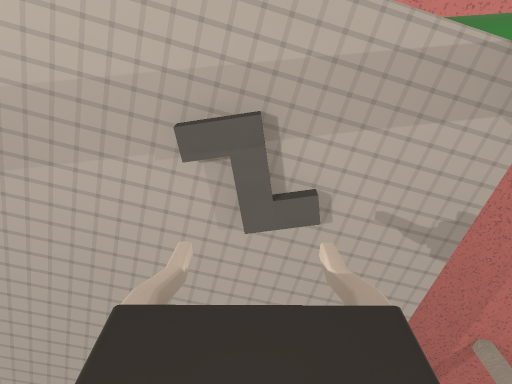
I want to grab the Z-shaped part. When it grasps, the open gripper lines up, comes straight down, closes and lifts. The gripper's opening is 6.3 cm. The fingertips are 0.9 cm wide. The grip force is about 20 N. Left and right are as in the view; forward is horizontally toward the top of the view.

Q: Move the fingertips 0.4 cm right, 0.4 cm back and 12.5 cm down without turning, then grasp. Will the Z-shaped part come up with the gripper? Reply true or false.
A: true
